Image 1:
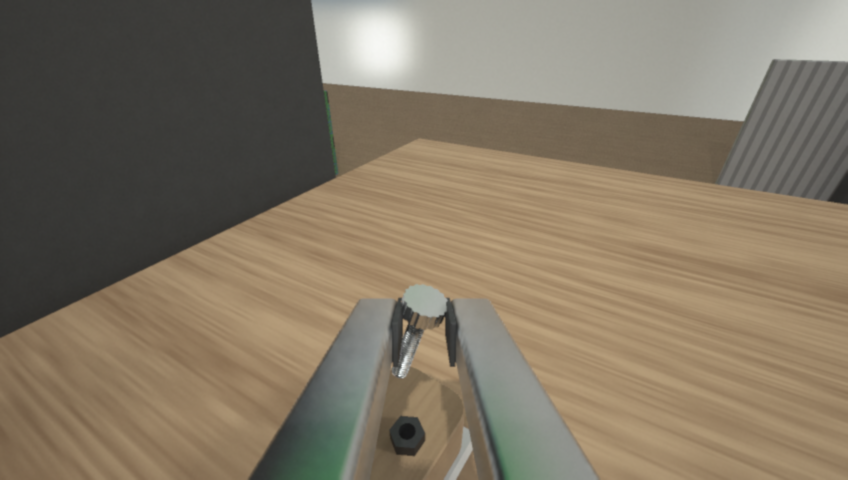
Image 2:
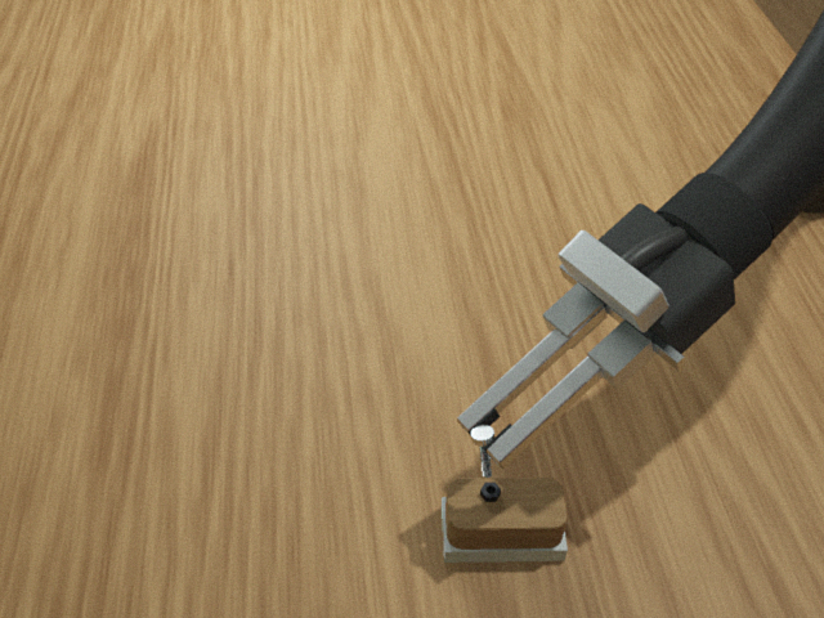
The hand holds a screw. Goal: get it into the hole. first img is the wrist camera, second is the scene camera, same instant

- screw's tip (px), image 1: [399, 371]
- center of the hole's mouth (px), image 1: [407, 431]
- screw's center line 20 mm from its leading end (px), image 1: [413, 333]
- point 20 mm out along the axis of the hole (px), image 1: [405, 398]
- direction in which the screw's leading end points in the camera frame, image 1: [-0.27, 0.81, 0.51]
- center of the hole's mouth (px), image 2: [490, 489]
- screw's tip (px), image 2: [487, 475]
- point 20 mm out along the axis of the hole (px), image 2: [492, 472]
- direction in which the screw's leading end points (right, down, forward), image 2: [0.13, 0.84, 0.52]
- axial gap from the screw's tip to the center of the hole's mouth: 25.4 mm
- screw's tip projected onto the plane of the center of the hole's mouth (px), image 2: [485, 497]
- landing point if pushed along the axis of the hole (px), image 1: [401, 413]
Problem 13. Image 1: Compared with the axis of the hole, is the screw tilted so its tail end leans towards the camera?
yes
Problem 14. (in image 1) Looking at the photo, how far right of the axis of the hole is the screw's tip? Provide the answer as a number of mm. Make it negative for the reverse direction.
-1.8
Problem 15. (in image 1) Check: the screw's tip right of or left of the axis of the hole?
left
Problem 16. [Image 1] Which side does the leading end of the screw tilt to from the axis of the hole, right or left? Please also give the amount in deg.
15.5 deg left
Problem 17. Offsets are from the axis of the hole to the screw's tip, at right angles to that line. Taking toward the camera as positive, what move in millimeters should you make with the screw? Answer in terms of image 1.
7.2 mm
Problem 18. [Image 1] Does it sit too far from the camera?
Yes.
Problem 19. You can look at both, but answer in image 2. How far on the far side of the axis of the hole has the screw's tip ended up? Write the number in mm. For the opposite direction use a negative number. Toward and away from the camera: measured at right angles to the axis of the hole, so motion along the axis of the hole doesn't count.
-6.7
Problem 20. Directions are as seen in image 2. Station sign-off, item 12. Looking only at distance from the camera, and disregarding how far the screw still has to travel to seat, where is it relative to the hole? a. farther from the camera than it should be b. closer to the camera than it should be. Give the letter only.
b
